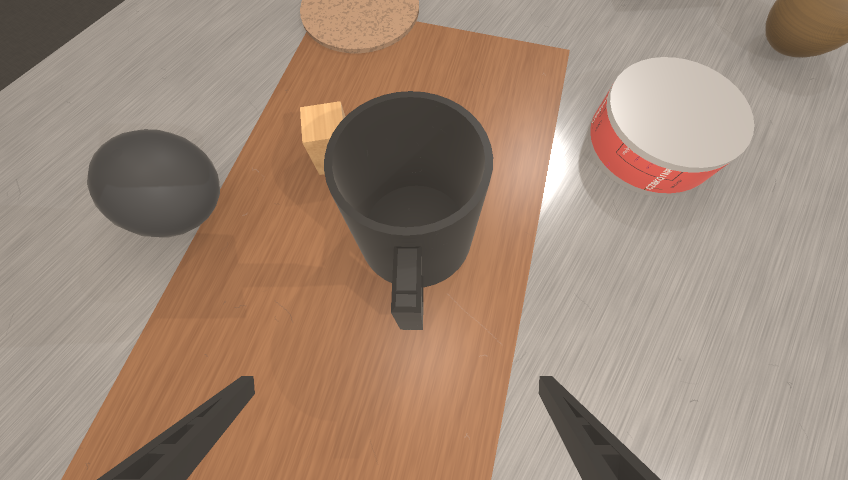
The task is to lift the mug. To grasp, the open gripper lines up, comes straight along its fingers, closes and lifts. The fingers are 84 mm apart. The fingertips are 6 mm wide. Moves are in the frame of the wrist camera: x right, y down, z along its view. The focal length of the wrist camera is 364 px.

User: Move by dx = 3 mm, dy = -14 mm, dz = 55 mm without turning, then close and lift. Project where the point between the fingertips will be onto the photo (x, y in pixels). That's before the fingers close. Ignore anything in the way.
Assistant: (411, 303)

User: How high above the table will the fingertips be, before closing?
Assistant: 55 mm

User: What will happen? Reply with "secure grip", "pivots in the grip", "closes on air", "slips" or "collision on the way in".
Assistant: secure grip

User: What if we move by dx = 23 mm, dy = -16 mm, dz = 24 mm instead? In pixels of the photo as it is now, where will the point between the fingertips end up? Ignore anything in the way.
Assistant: (463, 314)

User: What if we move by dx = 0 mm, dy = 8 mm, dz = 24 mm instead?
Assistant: (401, 380)

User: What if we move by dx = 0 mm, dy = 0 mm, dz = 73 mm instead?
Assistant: (408, 326)
